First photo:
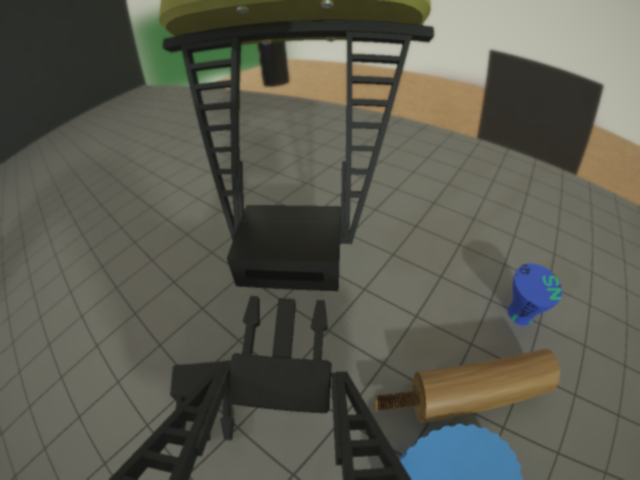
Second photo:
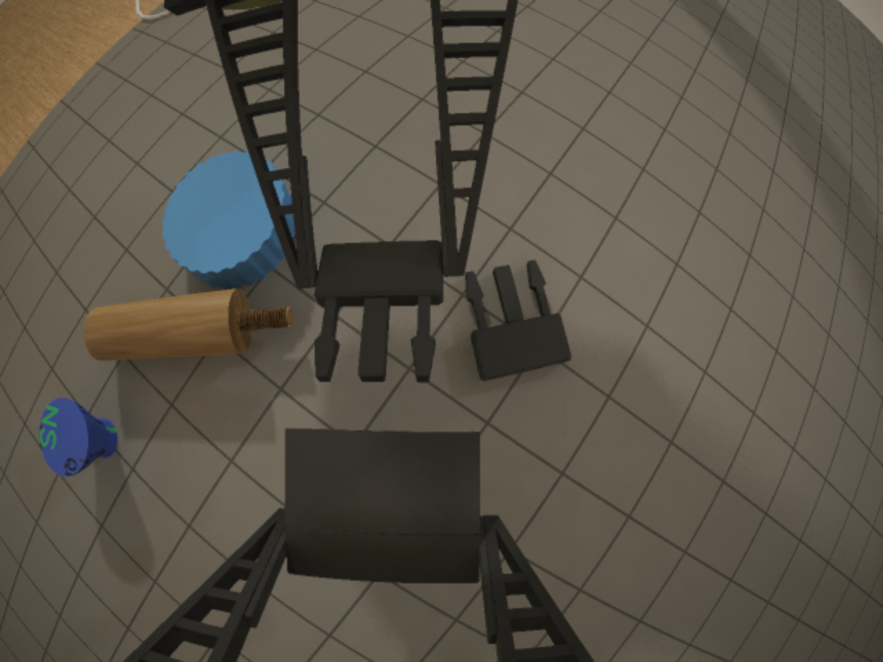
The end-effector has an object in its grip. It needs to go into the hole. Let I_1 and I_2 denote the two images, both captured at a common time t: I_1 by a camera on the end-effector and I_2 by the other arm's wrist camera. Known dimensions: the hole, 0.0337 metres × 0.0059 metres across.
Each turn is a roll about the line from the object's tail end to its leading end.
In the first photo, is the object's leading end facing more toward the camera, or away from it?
away
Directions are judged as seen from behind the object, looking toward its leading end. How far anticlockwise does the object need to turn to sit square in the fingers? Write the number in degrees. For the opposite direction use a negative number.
-1
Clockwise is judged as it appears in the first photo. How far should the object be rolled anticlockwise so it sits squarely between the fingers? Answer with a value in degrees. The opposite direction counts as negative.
-1
